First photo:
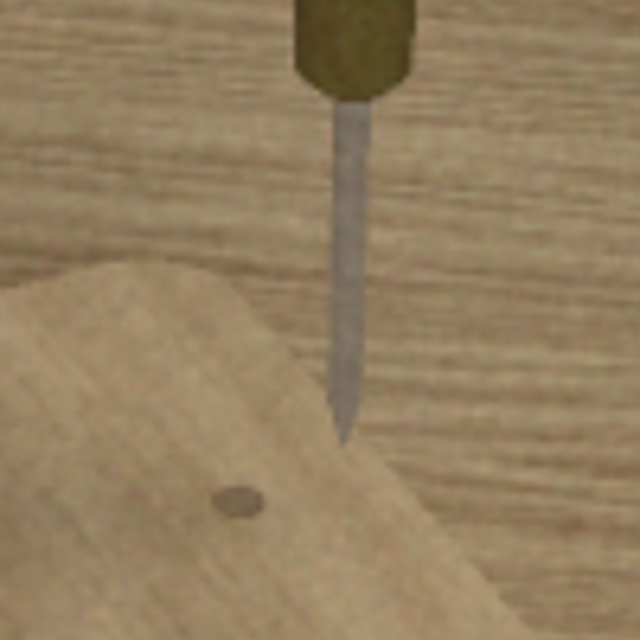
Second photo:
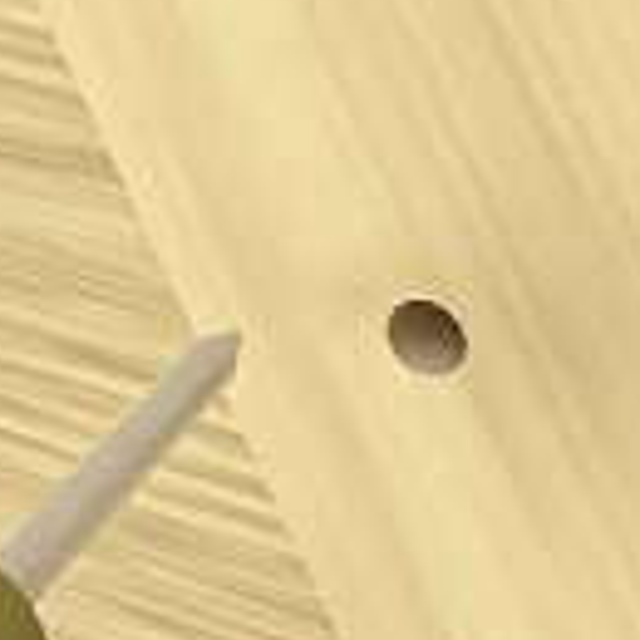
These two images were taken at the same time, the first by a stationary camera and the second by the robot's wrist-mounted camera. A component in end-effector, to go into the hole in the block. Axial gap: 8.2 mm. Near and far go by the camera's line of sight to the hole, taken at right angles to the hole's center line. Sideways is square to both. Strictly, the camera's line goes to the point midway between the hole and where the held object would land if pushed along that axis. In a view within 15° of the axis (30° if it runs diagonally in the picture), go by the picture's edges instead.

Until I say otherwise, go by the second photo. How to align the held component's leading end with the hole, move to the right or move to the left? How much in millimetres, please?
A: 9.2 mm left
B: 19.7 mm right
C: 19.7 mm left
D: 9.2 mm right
D
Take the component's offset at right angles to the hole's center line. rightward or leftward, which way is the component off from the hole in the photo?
leftward
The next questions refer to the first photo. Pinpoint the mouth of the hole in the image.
[238, 502]
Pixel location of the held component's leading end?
[343, 443]
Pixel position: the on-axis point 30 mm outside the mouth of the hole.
[241, 232]
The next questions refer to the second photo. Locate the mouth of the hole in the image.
[426, 338]
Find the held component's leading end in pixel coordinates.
[238, 332]
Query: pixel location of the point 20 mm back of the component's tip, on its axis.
[118, 465]
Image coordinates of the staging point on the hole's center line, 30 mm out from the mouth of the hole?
[270, 550]
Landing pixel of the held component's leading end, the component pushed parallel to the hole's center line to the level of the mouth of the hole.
[281, 285]
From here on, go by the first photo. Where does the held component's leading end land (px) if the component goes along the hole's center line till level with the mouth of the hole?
[341, 514]
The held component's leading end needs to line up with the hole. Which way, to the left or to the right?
left
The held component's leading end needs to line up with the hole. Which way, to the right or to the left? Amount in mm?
9.9 mm left
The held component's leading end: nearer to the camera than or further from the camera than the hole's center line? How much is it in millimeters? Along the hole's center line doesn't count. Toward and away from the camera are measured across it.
1.6 mm nearer
